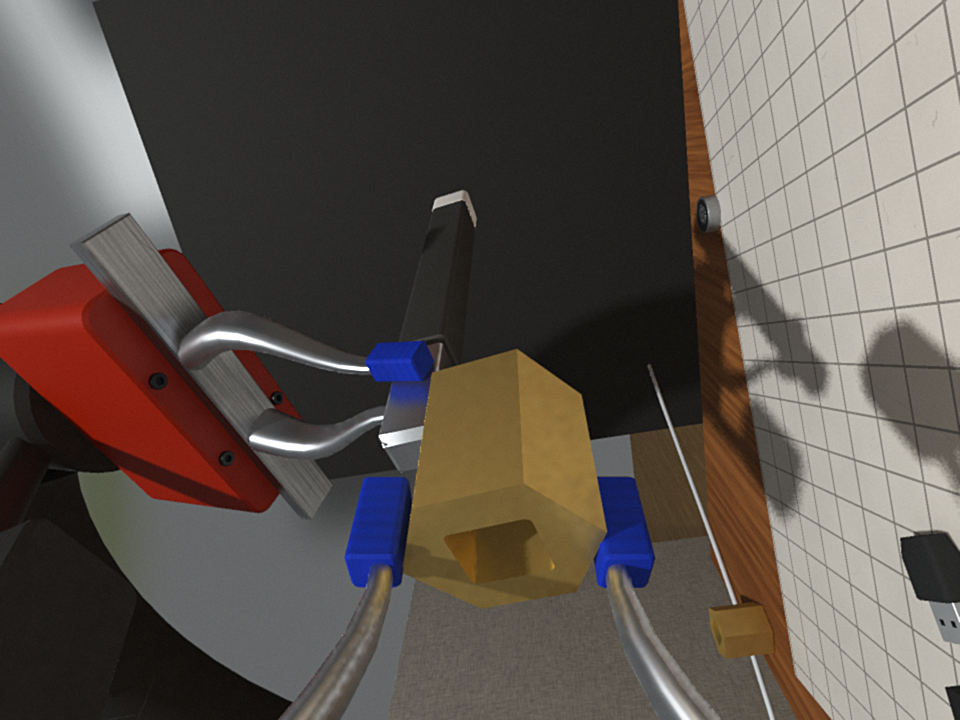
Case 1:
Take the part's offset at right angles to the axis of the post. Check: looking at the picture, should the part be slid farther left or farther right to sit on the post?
Farther left

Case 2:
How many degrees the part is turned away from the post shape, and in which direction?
2° counterclockwise

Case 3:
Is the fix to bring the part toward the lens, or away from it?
Away from the lens, 25.4 mm.
